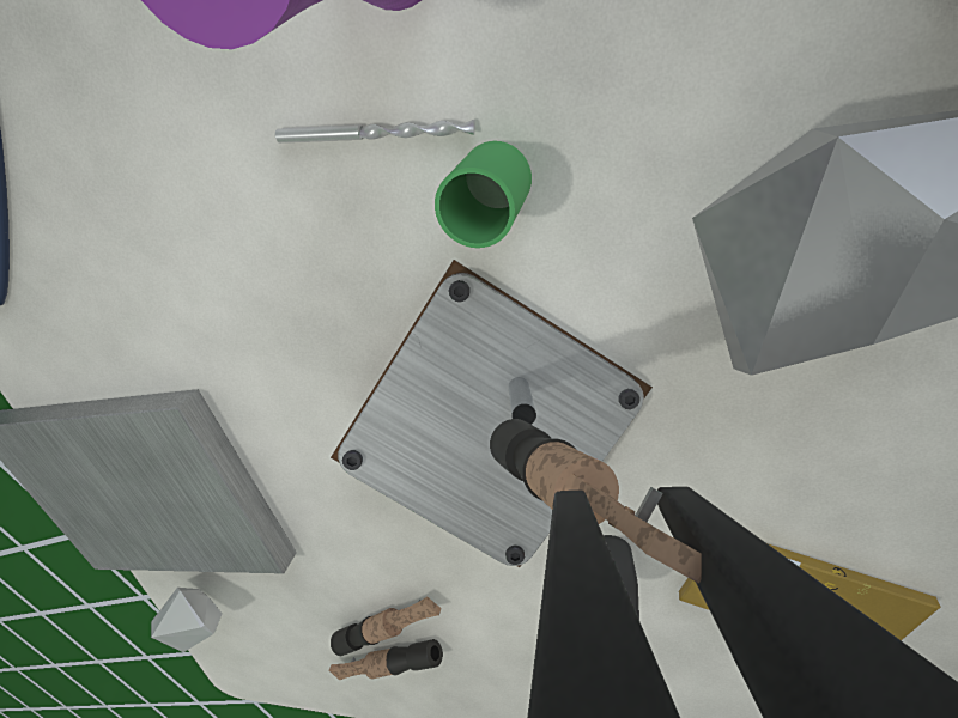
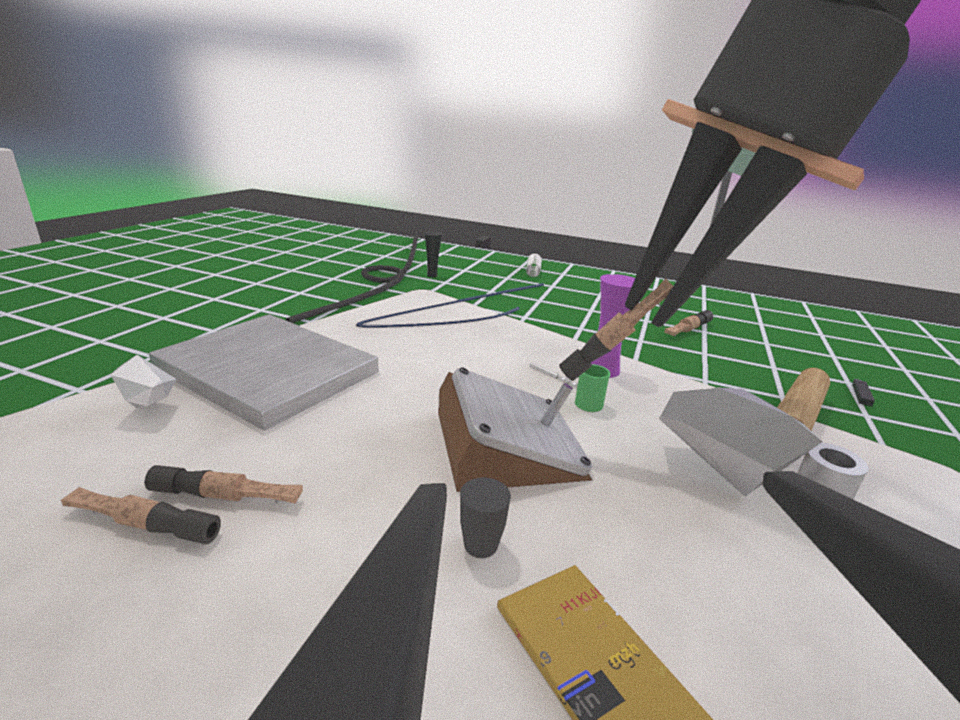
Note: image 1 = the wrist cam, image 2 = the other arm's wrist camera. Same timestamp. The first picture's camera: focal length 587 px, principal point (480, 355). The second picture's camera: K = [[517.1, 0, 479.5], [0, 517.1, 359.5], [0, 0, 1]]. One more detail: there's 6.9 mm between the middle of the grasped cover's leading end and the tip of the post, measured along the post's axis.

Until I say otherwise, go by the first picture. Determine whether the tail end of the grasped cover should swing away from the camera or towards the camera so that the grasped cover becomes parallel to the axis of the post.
Away
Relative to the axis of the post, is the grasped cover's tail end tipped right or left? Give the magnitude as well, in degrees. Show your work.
Leading end at (513, 443)
50 mm back along its center line: (603, 505)
If it were straight, that would be at (526, 553)
The difference has a component of 84.3 px right
At about 5.96 px/mm, that's 84.3 / 5.96 = 14.1 mm
Its tail end leans asin(14.1 / 50) = 16° that way, so its leading end points left
Answer: 16 degrees right
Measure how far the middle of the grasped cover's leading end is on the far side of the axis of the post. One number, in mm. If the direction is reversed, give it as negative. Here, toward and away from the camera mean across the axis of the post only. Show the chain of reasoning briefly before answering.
The first picture: leading end at (513, 443), post at (524, 415)
The second picture: leading end at (566, 372), post at (568, 386)
Let g be the gap along the axis, d the offset away from the first picture's camera, and s the offset to the right in the first picture
s ≈ -3.9 mm
In the first picture it looks 6.3 mm out along the axis: 0.33 g + 0.94 d + 0.04 s = 6.3
In the second picture it looks 5.7 mm out along the axis: 0.96 g - 0.28 d - 0.07 s = 5.7
Solving: g = 6.9 mm, d = 4.4 mm
Answer: 4.4
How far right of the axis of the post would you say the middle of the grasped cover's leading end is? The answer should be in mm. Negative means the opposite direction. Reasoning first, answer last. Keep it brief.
Leading end at (513, 443), post at (524, 415)
Gap along the axis ≈ 6.9 mm
Pushed straight on, it lands at (511, 433)
Its miss has a component of 14.8 px left
Scale that way ≈ 3.83 px/mm
Offset = 14.8 / 3.83 = 3.9 mm
Answer: -3.9
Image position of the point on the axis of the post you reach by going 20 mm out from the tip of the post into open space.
(529, 444)
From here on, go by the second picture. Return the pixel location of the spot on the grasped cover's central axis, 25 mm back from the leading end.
(600, 343)
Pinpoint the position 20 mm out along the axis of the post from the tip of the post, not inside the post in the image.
(586, 356)
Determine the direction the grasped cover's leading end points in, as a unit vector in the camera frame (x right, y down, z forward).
[-0.69, 0.64, 0.33]
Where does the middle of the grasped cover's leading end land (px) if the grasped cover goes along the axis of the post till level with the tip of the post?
(559, 383)
